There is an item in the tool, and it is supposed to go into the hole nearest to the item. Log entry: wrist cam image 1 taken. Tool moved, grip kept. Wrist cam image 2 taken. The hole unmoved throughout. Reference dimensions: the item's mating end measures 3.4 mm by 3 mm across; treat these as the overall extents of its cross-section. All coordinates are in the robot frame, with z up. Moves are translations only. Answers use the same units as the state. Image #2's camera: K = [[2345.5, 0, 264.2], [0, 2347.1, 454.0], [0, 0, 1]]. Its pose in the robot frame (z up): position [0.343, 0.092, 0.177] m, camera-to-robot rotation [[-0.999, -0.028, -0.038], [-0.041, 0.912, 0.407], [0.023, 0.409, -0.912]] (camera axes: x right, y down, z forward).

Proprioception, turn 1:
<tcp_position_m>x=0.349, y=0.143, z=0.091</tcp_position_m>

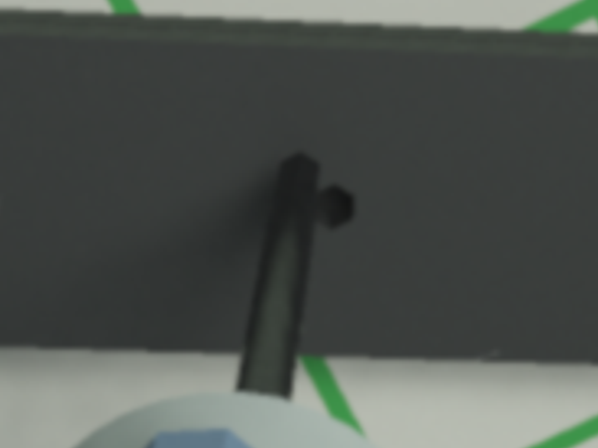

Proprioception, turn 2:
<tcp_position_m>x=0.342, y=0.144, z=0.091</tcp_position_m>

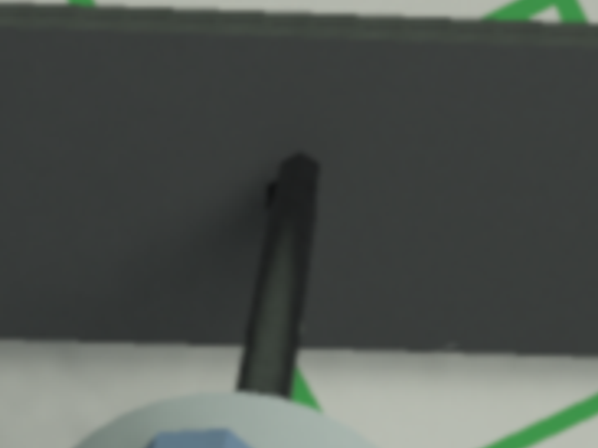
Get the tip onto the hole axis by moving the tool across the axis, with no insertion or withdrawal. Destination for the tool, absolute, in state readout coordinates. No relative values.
x=0.343, y=0.146, z=0.091

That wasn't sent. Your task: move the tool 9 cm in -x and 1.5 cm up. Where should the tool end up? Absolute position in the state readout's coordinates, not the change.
x=0.252, y=0.144, z=0.106
